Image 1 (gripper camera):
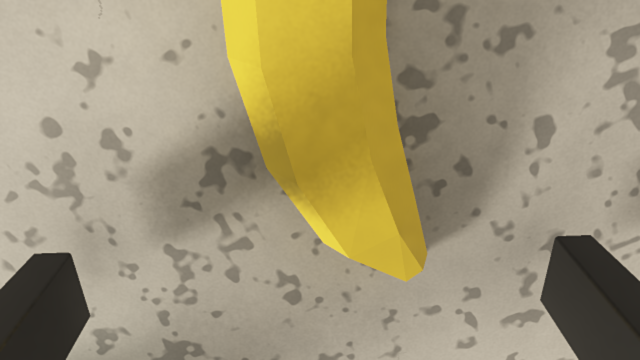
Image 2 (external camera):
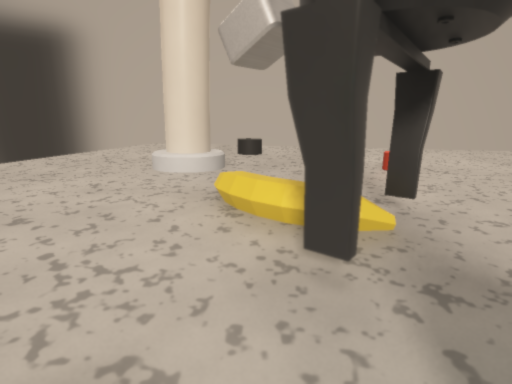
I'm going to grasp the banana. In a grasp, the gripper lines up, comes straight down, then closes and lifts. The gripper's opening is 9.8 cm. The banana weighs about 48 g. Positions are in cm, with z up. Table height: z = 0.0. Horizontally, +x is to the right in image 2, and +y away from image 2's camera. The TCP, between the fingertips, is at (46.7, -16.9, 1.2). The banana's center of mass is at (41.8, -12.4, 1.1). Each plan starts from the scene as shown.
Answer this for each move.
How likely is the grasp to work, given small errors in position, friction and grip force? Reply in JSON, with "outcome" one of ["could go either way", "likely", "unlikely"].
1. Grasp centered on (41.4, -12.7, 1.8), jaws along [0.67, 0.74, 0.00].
{"outcome": "could go either way"}
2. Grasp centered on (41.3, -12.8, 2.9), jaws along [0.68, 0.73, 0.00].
{"outcome": "unlikely"}
